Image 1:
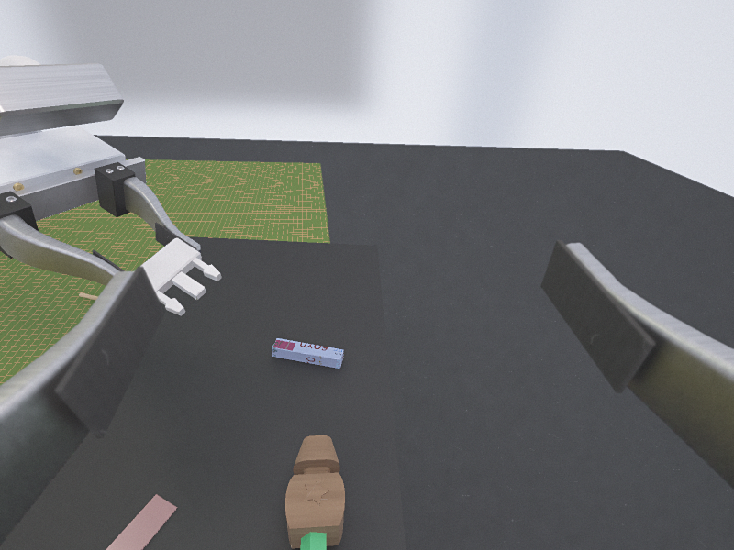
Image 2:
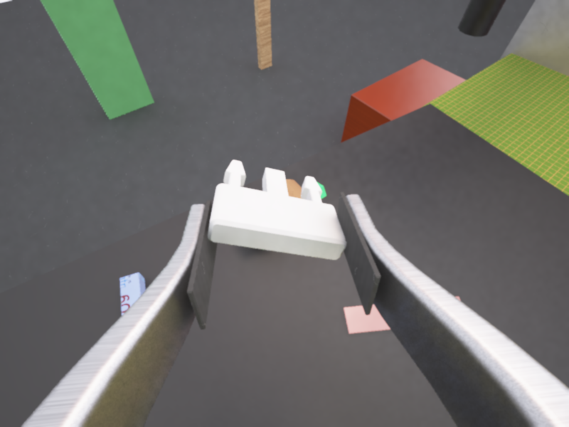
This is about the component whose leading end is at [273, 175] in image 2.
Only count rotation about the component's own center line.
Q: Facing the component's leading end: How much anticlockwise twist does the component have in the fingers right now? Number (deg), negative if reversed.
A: 17.5
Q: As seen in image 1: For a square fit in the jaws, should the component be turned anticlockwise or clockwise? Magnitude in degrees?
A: Clockwise, 17.5°
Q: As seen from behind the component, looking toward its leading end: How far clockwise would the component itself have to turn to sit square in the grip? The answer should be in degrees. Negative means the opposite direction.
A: -17.5
